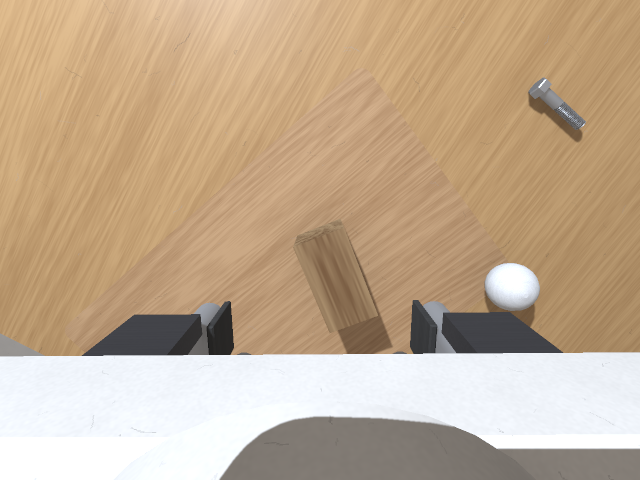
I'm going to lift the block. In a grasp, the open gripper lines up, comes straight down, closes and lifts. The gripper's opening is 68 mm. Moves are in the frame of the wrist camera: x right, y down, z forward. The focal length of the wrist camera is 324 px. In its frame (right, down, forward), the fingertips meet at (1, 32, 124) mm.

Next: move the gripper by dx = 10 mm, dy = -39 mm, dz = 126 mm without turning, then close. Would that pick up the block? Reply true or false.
true
